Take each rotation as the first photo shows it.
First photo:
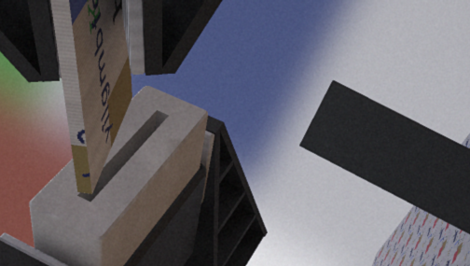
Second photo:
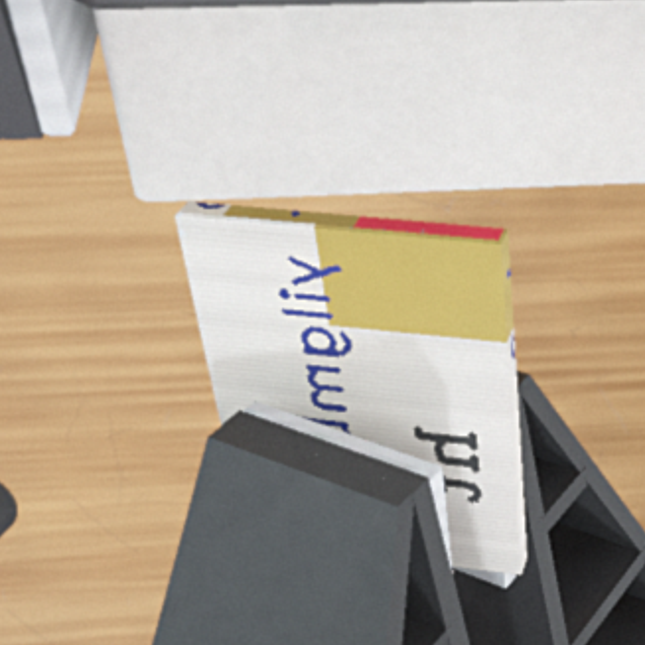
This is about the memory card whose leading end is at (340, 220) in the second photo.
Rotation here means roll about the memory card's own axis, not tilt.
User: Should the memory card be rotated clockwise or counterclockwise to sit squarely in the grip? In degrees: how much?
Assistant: Counterclockwise, 17.9°

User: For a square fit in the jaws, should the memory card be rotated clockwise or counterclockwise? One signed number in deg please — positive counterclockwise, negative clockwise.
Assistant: 17.9
